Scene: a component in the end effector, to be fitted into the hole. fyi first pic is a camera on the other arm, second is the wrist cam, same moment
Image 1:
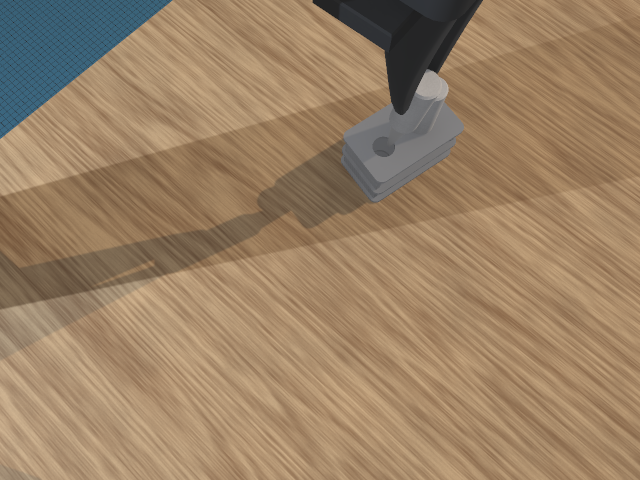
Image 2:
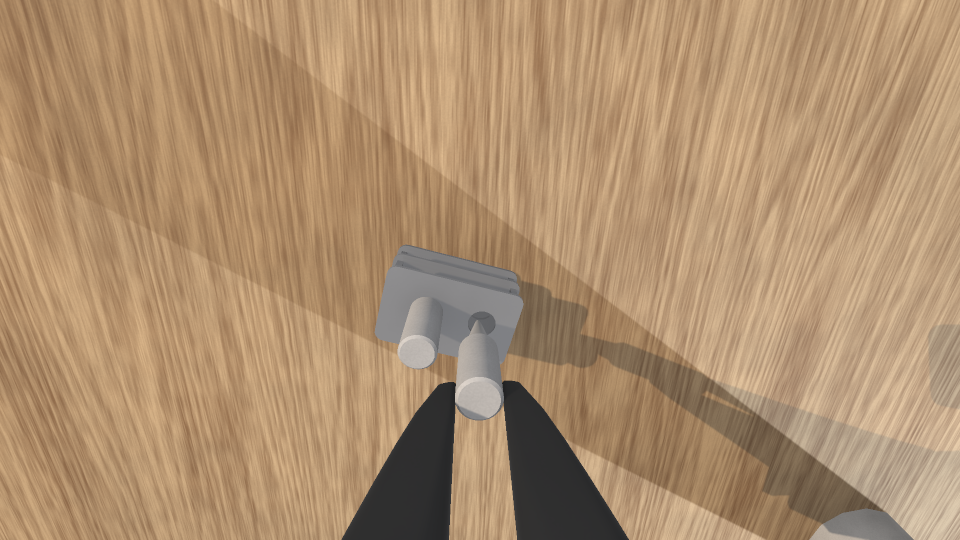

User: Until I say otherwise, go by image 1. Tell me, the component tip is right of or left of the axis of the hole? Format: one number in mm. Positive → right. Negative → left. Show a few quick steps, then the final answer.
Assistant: Tip at (389, 144), hole at (383, 146)
Gap along the axis ≈ 2.6 mm
Pushed straight in, it lands at (388, 146)
Its miss has a component of 4.7 px right
Scale that way ≈ 1.74 px/mm
Offset = 4.7 / 1.74 = 2.7 mm
=> 2.7
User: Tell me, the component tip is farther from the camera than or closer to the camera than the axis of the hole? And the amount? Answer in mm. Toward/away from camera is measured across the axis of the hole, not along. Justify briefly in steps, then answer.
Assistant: Image 1: tip at (389, 144), hole at (383, 146)
Image 2: tip at (477, 322), hole at (481, 323)
Let g be the gap along the axis, d the offset away from image 1's camera, and s the offset to the right in image 1
s ≈ 2.7 mm
In image 1 it looks 2.0 mm out along the axis: 0.48 g + 0.88 d - 0.01 s = 2.0
In image 2 it looks -1.8 mm across the axis (right is positive): -0.93 d - 0.35 s = -1.8
Solving: g = 2.5 mm, d = 0.9 mm
=> farther, 0.9 mm
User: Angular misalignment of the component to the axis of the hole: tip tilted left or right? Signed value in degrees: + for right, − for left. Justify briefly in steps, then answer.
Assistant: Tip at (389, 144)
50 mm back along its center line: (415, 100)
If it were straight, that would be at (404, 93)
The difference has a component of 12.1 px right
At about 2.13 px/mm, that's 12.1 / 2.13 = 5.7 mm
Its back end leans asin(5.7 / 50) = 7° that way, so its tip points left
=> -7
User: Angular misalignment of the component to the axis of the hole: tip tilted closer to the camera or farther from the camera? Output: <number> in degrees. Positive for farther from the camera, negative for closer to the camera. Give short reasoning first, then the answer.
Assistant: Tip at (389, 144)
50 mm back along its center line: (415, 100)
If it were straight, that would be at (404, 93)
The difference has a component of 4.0 px closer to the camera
At about 1.83 px/mm, that's 4.0 / 1.83 = 2.2 mm
Its back end leans asin(2.2 / 50) = 3° that way, so its tip points farther from the camera
=> 3
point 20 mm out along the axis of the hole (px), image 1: (388, 129)
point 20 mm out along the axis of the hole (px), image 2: (482, 346)
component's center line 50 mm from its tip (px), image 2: (478, 375)
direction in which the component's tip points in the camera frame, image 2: [-0.01, -0.25, 0.97]
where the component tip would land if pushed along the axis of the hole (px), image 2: (477, 319)
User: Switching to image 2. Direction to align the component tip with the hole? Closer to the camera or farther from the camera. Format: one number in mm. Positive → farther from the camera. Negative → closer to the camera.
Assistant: 2.2
